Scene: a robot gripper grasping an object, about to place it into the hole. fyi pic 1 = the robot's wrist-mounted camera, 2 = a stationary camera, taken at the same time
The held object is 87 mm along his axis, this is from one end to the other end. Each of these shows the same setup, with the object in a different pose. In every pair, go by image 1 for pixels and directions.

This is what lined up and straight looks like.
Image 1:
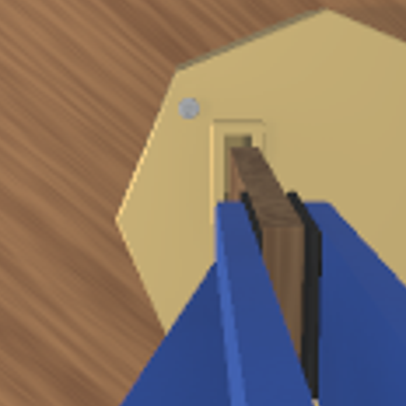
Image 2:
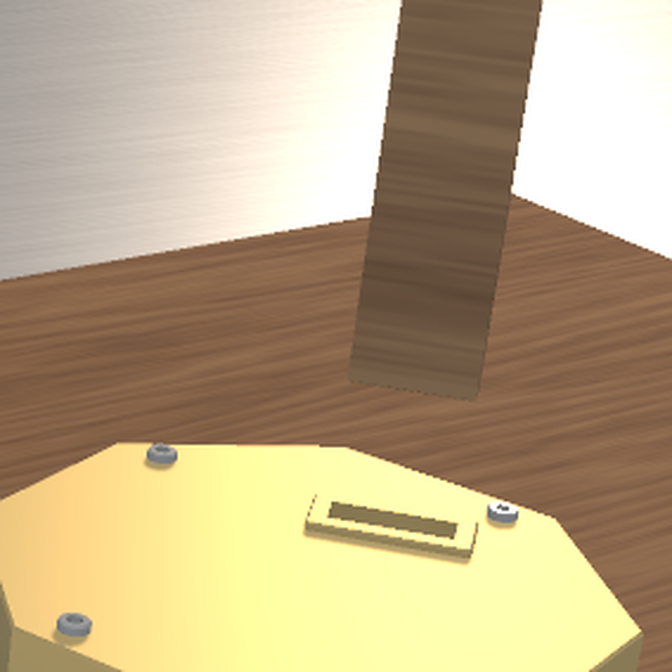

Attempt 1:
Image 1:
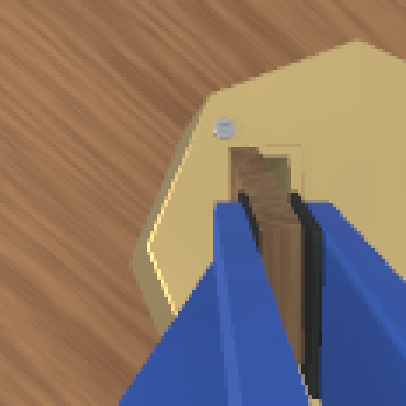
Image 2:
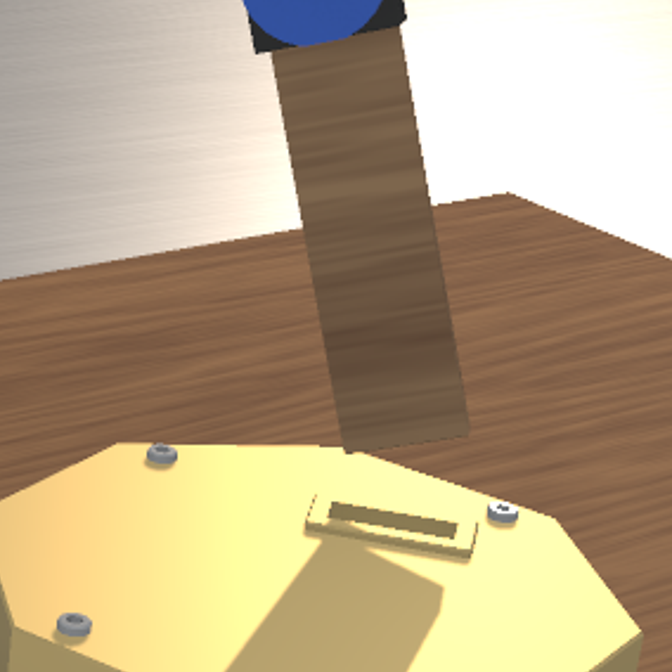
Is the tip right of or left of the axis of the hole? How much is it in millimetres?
left, 9.6 mm

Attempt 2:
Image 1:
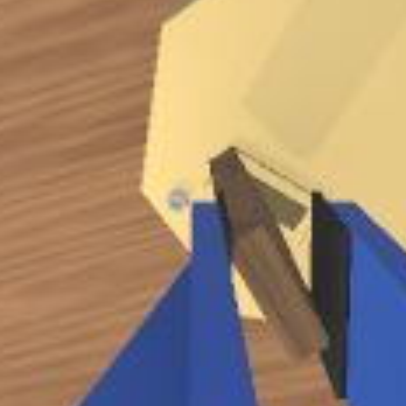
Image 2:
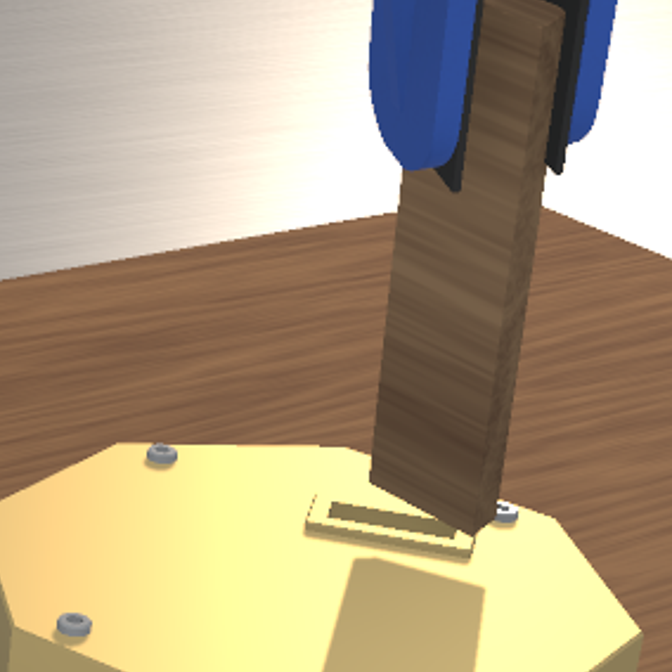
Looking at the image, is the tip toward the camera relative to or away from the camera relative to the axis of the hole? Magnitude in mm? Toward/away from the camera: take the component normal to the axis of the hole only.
toward, 2.3 mm
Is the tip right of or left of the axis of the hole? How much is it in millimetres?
left, 4.9 mm
